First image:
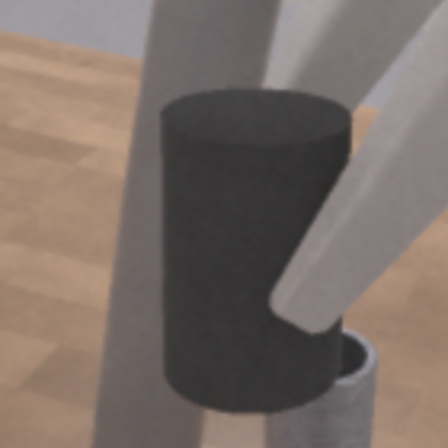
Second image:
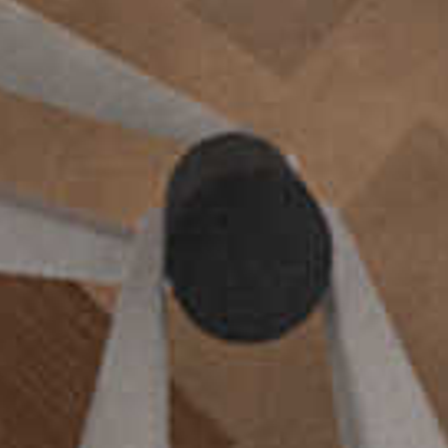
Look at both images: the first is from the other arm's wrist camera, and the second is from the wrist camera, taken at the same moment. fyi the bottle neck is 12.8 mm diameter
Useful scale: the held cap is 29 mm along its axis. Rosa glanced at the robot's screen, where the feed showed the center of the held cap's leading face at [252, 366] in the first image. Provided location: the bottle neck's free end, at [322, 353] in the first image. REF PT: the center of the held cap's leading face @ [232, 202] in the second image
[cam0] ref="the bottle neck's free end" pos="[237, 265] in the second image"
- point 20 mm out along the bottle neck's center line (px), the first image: [330, 195]
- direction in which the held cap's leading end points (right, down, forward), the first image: [-0.05, 0.95, 0.31]
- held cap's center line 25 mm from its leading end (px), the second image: [247, 246]
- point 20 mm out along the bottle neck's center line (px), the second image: [240, 306]
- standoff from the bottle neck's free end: 0.6 mm
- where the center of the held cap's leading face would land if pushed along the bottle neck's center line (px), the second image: [232, 201]
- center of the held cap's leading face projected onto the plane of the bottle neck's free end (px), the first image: [252, 371]
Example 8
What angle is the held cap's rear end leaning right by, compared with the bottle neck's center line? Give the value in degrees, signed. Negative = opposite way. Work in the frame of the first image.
0
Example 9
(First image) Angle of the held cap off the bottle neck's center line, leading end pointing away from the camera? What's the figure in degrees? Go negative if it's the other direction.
-3
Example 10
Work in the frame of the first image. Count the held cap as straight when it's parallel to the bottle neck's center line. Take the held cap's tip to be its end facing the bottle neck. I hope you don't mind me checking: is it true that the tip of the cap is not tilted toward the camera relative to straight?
No
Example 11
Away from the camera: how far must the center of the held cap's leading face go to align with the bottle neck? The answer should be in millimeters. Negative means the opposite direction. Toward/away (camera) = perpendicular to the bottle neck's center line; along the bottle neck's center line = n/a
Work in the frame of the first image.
3.9
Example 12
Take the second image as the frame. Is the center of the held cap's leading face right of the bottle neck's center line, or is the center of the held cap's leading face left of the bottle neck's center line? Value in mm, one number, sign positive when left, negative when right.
0.7
